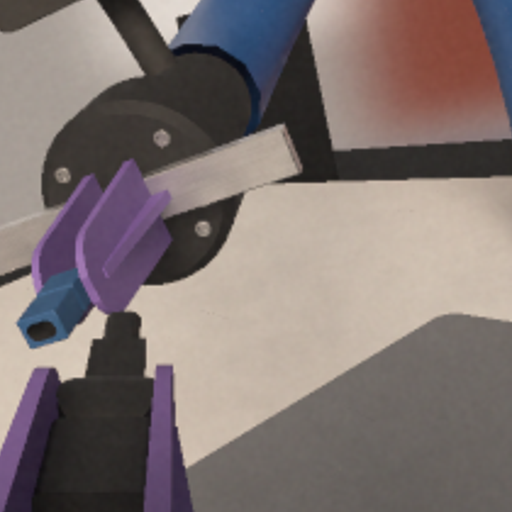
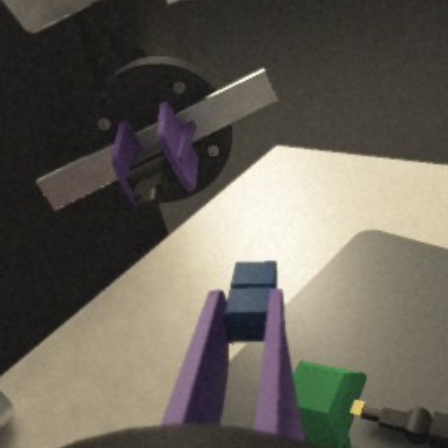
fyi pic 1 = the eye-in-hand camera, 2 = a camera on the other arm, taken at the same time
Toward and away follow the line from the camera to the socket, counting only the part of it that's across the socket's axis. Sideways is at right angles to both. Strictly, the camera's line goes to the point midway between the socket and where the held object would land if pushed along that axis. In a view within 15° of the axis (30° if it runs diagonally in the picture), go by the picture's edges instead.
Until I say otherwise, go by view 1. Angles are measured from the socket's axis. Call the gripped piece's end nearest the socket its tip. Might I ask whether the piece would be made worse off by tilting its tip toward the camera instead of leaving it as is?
No
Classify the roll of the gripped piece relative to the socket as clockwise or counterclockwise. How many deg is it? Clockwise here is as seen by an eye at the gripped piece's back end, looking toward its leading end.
23 degrees clockwise
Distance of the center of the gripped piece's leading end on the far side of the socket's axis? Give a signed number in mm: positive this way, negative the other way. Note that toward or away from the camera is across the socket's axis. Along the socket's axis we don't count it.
-31
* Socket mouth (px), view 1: (41, 331)
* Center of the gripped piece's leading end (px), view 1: (123, 319)
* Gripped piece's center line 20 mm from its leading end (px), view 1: (114, 381)
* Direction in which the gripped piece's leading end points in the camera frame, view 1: [0.00, -0.35, 0.94]
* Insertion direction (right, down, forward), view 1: [0.20, -0.38, 0.90]
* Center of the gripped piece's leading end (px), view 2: (148, 207)
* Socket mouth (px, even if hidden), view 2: (257, 273)
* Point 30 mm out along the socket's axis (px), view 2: (264, 222)
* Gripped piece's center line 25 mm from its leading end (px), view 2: (152, 180)
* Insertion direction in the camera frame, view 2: [0.01, 0.34, -0.94]
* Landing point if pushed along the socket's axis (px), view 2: (122, 248)
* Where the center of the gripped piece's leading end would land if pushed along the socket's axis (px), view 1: (156, 258)
